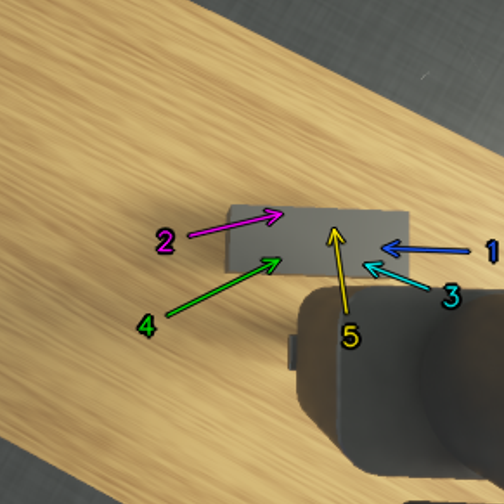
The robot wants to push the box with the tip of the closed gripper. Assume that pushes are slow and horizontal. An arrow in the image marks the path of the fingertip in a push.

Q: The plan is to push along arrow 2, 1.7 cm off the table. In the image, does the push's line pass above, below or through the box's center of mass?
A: Above it

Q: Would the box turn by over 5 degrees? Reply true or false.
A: true
